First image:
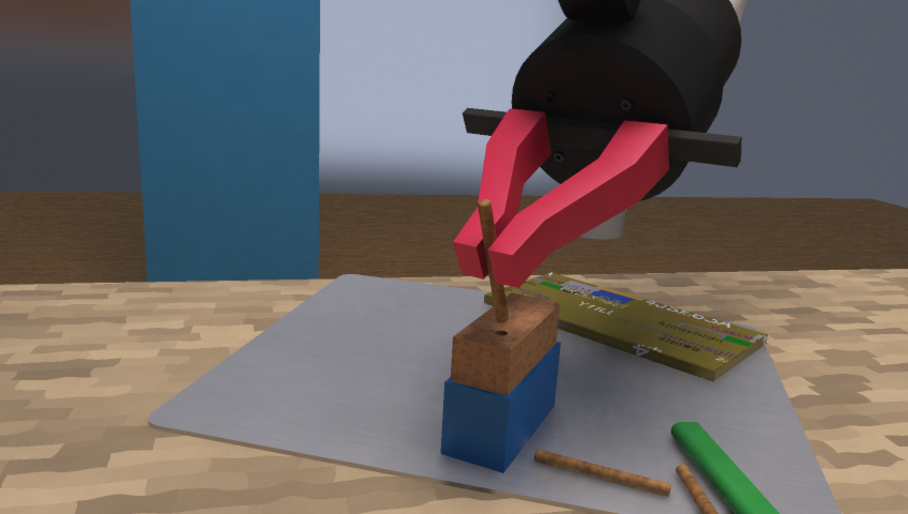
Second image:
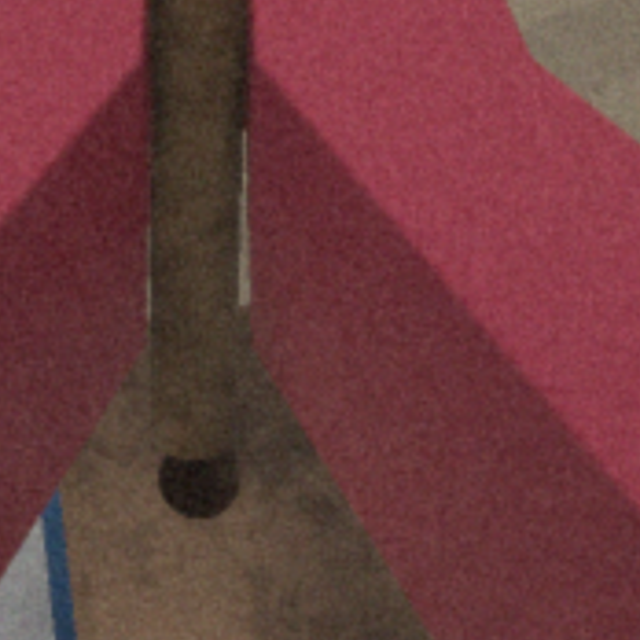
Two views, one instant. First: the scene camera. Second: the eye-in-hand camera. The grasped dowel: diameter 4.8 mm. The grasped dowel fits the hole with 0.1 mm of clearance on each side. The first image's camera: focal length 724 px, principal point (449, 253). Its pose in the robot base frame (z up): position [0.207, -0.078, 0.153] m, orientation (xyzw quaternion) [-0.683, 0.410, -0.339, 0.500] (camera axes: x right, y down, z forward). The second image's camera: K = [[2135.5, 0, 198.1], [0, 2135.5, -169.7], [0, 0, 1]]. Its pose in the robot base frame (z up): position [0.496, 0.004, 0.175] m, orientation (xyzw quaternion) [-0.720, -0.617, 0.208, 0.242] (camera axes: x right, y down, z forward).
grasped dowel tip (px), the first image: (502, 319)
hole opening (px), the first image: (501, 332)
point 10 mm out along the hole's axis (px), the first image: (503, 308)
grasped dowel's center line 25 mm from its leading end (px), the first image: (494, 265)
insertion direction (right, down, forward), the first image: [-0.05, 0.96, 0.27]
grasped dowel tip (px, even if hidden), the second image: (193, 433)
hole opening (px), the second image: (199, 477)
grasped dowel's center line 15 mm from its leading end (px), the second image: (196, 237)
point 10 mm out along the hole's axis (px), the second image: (199, 412)
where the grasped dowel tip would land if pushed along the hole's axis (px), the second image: (193, 469)
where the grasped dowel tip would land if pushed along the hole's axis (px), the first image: (501, 333)

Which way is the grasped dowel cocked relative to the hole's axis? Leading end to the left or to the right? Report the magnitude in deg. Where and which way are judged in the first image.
right, 11 degrees

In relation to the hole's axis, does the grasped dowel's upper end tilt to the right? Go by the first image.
no

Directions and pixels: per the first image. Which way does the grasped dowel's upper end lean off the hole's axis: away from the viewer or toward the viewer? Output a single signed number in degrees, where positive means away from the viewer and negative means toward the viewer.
-18

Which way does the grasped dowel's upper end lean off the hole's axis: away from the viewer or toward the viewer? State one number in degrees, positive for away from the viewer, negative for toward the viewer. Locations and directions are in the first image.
-18

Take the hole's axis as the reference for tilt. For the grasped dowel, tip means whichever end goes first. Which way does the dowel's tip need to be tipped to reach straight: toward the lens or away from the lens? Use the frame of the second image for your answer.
Away from the lens, by 21°.

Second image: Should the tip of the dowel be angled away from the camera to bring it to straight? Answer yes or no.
yes
